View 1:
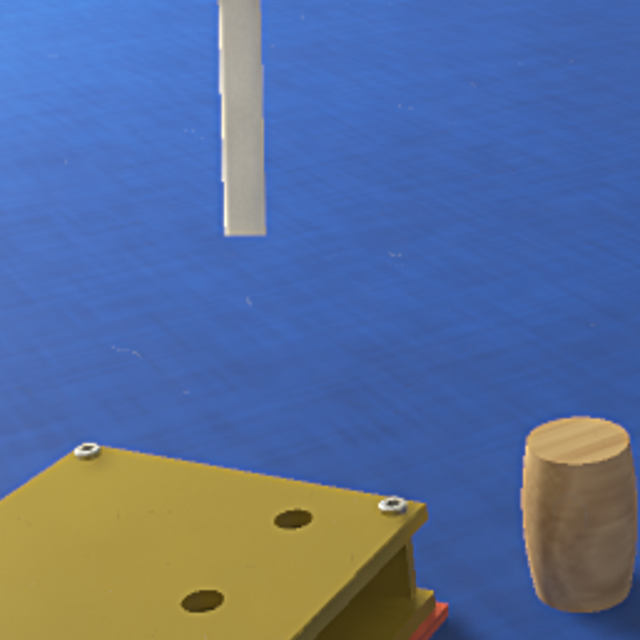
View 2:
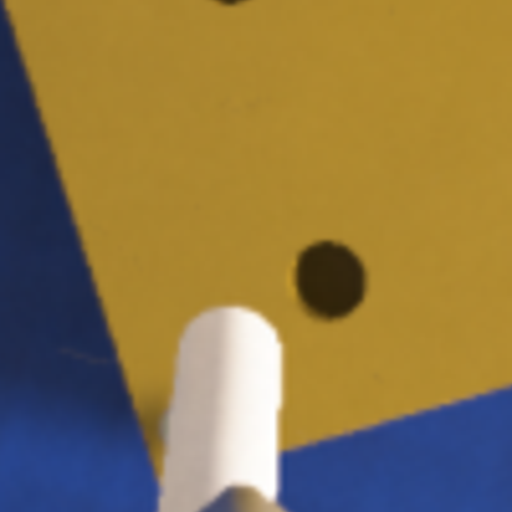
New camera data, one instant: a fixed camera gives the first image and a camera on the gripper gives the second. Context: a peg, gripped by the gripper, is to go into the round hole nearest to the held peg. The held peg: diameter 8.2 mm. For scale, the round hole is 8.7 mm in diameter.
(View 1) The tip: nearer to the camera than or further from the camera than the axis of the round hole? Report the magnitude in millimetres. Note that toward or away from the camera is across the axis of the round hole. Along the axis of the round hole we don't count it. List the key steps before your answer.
Tip at [245, 234], round hole at [293, 519]
Gap along the axis ≈ 66.6 mm
Pushed straight in, it lands at [284, 518]
Its miss has a component of 2.1 px further from the camera
Scale that way ≈ 2.16 px/mm
Offset = 2.1 / 2.16 = 1.0 mm
Final answer: 1.0 mm further
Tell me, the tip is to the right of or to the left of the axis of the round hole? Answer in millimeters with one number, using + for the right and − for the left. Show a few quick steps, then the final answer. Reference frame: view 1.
Tip at [245, 234], round hole at [293, 519]
Gap along the axis ≈ 66.6 mm
Pushed straight in, it lands at [284, 518]
Its miss has a component of 9.0 px to the left
Scale that way ≈ 4.55 px/mm
Offset = 9.0 / 4.55 = 2.0 mm
Final answer: -2.0
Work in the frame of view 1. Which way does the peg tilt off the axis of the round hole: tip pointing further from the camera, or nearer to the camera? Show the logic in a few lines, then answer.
If it were straight, the peg would be seen about 71° from end-on
It's seen about 87° from end-on
Its back end leans 87 - 71 = 16° further from the camera, so its tip points nearer to the camera
Final answer: Nearer
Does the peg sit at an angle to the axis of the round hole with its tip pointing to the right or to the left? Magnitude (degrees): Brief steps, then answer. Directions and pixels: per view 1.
Tip at [245, 234]
30 mm back along its center line: [241, 83]
If it were straight, that would be at [225, 88]
The difference has a component of 16.8 px to the right
At about 5.15 px/mm, that's 16.8 / 5.15 = 3.3 mm
Its back end leans asin(3.3 / 30) = 6° that way, so its tip points to the left
Final answer: 6° left
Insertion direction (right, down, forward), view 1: [0.03, 0.89, 0.46]
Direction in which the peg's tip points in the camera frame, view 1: [-0.01, 0.98, 0.19]
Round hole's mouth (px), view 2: [327, 281]
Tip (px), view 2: [229, 353]
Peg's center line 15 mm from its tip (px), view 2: [223, 428]
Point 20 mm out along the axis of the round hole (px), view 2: [297, 301]
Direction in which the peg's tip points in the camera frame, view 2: [-0.06, -0.40, 0.91]
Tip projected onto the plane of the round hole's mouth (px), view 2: [345, 272]
